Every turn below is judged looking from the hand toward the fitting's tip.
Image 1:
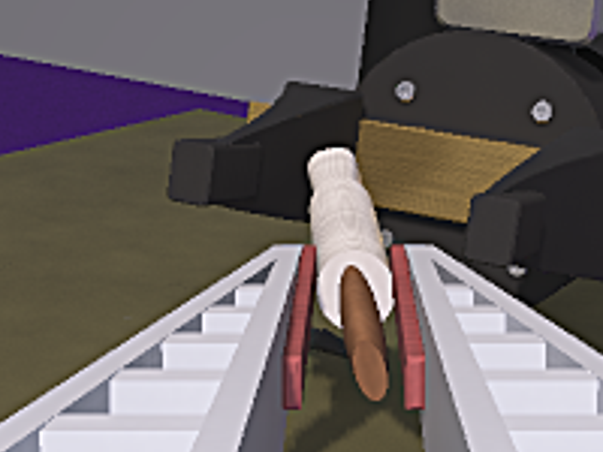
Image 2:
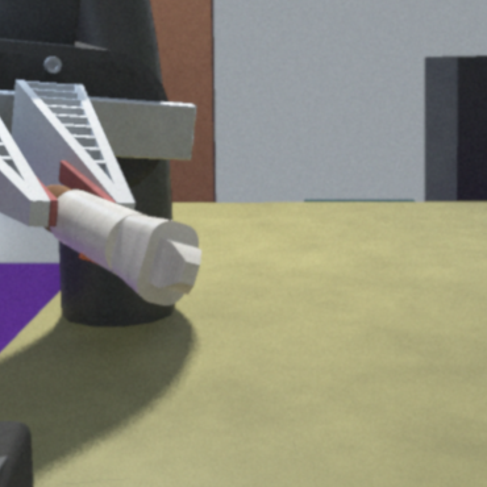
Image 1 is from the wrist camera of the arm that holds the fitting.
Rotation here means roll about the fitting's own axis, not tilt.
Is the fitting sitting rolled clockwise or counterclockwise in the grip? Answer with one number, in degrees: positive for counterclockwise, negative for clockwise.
14
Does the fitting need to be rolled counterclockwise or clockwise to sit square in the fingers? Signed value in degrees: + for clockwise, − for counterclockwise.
14
